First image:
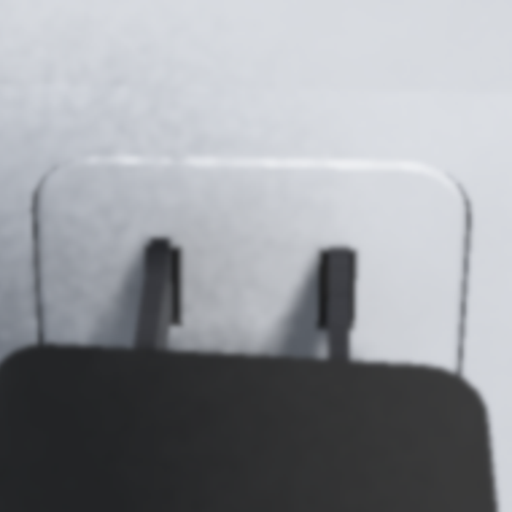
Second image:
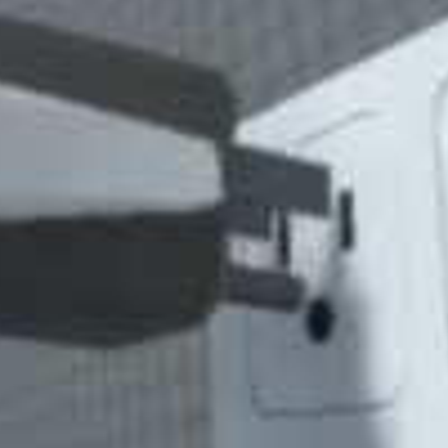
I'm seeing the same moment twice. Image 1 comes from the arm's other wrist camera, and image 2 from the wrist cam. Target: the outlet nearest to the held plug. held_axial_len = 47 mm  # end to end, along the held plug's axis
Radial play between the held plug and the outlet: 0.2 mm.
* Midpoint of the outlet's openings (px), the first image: [249, 341]
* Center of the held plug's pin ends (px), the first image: [249, 336]
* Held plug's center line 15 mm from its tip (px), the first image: [238, 491]
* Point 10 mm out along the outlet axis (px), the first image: [249, 451]
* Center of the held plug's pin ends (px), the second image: [299, 246]
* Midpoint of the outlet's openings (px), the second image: [316, 271]
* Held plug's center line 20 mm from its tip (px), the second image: [147, 217]
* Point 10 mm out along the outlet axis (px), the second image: [247, 267]
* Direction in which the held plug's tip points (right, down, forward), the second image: [0.89, 0.13, 0.43]
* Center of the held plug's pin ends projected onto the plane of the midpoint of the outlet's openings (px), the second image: [315, 248]
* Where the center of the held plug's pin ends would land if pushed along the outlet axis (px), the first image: [249, 311]
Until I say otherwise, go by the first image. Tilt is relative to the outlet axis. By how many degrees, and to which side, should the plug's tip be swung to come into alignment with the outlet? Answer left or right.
3 degrees, left
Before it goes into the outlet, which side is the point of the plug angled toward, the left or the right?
It's angled toward the right.
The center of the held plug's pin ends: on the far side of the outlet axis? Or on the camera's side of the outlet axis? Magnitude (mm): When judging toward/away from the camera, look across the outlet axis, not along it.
Camera's side, 2.9 mm
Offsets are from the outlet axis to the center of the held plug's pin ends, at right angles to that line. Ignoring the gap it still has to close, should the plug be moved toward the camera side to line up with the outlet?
No
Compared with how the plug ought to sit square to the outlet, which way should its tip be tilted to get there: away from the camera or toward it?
Toward it
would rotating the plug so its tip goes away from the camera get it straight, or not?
no
